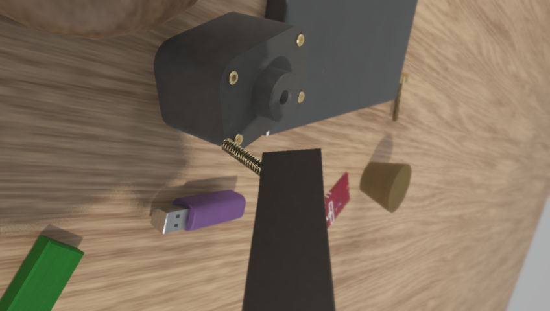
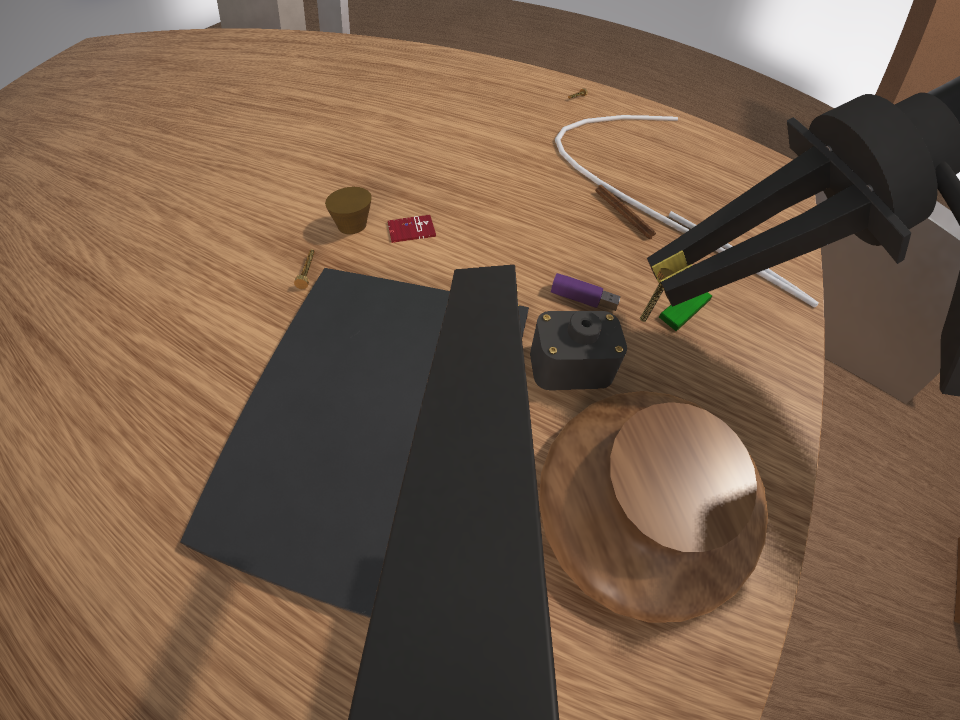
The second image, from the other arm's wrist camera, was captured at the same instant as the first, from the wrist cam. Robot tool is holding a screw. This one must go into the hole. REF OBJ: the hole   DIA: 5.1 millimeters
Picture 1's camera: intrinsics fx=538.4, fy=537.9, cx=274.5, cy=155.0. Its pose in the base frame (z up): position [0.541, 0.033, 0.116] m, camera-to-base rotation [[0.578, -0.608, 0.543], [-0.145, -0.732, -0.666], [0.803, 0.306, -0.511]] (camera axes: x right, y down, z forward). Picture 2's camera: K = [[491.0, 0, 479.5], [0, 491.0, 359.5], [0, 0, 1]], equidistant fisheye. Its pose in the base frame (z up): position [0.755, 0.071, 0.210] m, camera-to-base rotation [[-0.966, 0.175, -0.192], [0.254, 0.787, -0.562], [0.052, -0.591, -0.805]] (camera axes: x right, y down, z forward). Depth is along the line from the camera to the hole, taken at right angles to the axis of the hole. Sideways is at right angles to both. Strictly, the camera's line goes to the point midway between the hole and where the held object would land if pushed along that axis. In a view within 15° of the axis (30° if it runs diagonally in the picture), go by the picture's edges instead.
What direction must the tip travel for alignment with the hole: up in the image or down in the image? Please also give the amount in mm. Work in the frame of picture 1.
up, 19.3 mm

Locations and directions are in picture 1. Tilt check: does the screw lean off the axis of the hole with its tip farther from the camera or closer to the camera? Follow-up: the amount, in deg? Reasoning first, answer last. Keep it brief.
Tip at (225, 143)
10 mm back along its center line: (248, 160)
If it were straight, that would be at (252, 154)
The difference has a component of 1.5 px closer to the camera
At about 1.98 px/mm, that's 1.5 / 1.98 = 0.8 mm
Its tail end leans asin(0.8 / 10) = 5° that way, so its tip points farther from the camera
Answer: farther, 5°

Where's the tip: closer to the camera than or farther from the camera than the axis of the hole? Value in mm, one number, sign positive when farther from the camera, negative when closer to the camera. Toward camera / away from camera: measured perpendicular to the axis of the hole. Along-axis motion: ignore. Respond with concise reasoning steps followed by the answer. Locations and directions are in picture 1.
Picture 1: tip at (225, 143), hole at (285, 98)
Picture 2: tip at (642, 319), hole at (586, 322)
Let g be the gap along the axis, d the offset away from picture 1's camera, and s the offset downward in picture 1
s ≈ 19.3 mm
In picture 1 it looks -12.6 mm out along the axis: 0.85 g + 0.52 d - 0.03 s = -12.6
In picture 2 it looks 28.4 mm across the axis (right is positive): -0.98 d + 0.19 s = 28.4
Solving: g = 1.3 mm, d = -25.2 mm
Answer: -25.2

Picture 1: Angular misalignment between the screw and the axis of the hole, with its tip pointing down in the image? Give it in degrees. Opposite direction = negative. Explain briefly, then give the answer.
Tip at (225, 143)
10 mm back along its center line: (248, 160)
If it were straight, that would be at (252, 154)
The difference has a component of 6.5 px down in the image
At about 3.58 px/mm, that's 6.5 / 3.58 = 1.8 mm
Its tail end leans asin(1.8 / 10) = 10° that way, so its tip points up in the image
Answer: -10

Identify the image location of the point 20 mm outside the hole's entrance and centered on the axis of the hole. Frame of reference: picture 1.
(338, 114)

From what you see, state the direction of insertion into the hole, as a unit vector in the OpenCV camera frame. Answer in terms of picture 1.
[-0.80, -0.31, 0.51]

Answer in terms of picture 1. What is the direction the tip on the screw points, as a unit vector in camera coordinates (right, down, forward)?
[-0.69, -0.46, 0.56]

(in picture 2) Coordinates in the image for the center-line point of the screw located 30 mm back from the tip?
(666, 276)

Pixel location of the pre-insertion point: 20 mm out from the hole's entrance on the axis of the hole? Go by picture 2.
(595, 296)

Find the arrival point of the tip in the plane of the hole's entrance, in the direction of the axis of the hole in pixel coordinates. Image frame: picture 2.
(641, 321)

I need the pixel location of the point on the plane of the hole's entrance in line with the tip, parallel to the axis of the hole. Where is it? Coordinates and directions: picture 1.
(222, 142)

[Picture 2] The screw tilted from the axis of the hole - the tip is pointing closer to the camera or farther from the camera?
closer

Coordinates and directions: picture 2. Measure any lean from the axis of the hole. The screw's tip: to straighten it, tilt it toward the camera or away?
Away, by 10°.

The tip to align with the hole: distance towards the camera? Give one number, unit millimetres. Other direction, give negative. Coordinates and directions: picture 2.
16.3

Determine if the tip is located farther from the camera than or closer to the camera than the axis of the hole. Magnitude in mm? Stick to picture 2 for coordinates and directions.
farther, 16.3 mm
